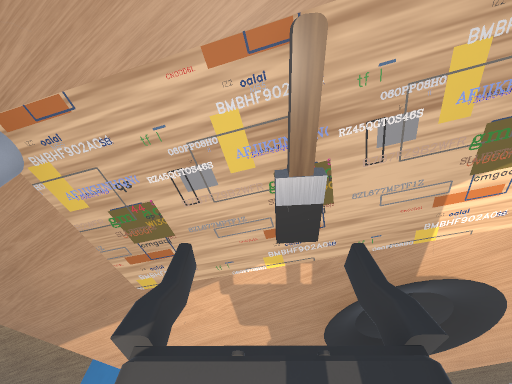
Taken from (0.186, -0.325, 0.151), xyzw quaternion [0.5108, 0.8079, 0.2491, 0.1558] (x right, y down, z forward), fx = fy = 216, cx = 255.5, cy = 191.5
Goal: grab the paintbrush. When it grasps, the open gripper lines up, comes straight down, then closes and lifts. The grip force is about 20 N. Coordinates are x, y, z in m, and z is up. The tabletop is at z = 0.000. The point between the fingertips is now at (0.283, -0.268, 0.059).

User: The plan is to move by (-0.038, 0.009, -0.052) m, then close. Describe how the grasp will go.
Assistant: It's held firmly, and lifts cleanly.

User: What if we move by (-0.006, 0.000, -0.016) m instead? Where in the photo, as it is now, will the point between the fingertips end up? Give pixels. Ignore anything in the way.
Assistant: (273, 231)

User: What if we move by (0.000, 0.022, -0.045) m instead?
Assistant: (291, 220)

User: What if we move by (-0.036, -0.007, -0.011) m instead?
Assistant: (287, 202)

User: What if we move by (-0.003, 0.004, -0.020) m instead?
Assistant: (276, 232)

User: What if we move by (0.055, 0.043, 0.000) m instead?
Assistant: (285, 310)

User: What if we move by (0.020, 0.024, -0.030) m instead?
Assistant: (283, 249)

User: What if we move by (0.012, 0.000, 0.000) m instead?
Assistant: (262, 266)
